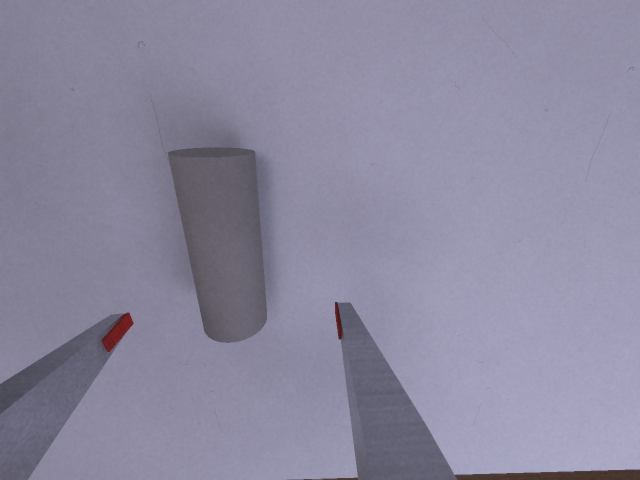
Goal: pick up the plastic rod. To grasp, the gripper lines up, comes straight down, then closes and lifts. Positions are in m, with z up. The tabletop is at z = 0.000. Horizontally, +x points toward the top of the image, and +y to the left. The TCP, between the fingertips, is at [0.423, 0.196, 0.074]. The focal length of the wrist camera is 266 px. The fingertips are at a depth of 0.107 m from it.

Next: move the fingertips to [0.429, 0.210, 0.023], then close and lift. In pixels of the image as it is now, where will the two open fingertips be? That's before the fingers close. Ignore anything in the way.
[157, 246] and [302, 240]

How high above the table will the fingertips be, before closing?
0.023 m

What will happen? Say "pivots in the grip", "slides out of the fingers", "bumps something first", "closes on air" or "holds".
holds

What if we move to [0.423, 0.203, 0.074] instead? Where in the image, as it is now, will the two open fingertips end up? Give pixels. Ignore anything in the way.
[112, 318] and [316, 307]

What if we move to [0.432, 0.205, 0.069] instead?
[108, 292] and [311, 282]

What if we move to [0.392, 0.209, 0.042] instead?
[158, 321] and [305, 314]

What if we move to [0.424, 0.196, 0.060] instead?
[149, 295] and [332, 286]

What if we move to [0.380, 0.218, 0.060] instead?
[128, 366] and [288, 357]

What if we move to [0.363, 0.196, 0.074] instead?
[168, 412] and [332, 403]
